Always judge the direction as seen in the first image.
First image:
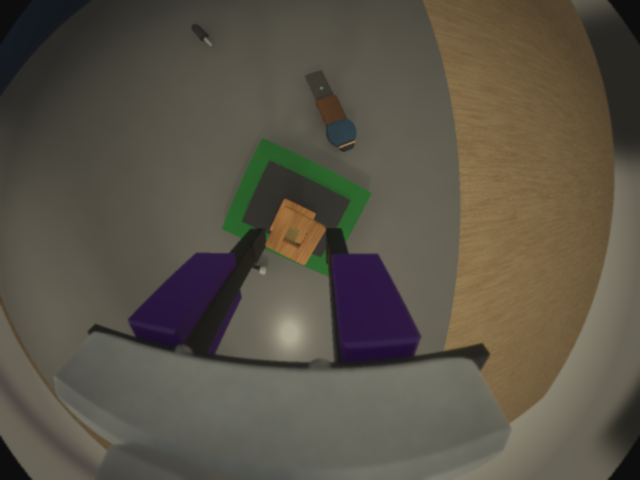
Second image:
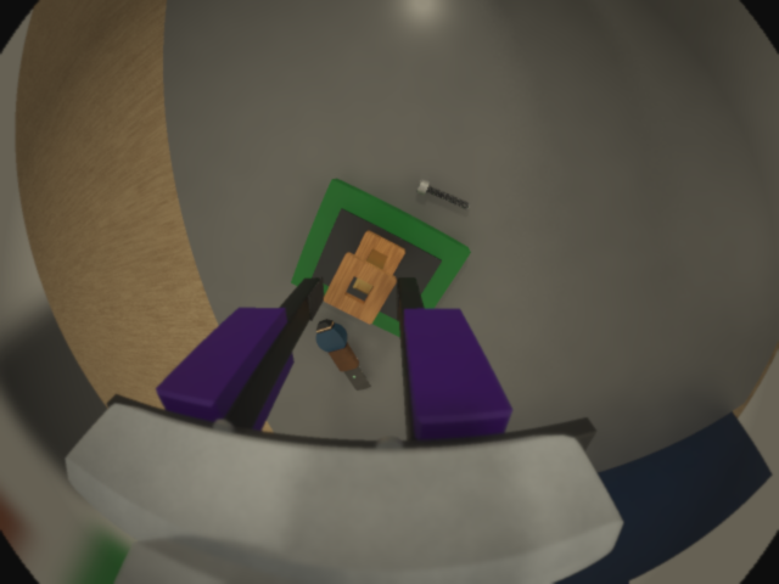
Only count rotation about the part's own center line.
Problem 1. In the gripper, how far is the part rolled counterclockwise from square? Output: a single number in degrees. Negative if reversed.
-29

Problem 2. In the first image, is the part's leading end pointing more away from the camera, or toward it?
away
